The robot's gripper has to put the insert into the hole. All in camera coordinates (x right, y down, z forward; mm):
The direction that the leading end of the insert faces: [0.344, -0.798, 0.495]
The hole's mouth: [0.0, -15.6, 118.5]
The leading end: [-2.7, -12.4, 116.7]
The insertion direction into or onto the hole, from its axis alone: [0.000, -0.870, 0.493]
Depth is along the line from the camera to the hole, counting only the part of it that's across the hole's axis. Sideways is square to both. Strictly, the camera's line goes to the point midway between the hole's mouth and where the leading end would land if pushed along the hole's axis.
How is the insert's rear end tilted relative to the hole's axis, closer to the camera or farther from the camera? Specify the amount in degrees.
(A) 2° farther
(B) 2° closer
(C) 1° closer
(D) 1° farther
B
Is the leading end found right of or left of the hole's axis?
Left
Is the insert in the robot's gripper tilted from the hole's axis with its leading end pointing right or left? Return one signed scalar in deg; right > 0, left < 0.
20
